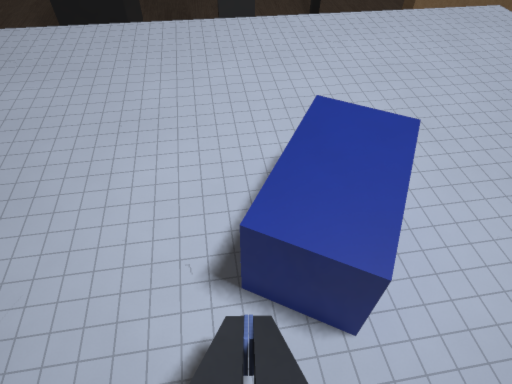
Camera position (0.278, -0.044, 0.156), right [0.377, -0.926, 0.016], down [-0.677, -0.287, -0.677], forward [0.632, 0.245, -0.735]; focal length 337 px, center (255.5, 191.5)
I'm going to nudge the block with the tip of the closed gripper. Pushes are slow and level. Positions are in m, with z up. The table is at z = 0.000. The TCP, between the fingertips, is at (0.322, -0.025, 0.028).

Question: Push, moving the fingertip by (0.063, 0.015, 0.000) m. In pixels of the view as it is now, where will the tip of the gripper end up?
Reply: (270, 201)

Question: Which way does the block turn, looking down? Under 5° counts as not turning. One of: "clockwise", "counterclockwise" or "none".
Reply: clockwise
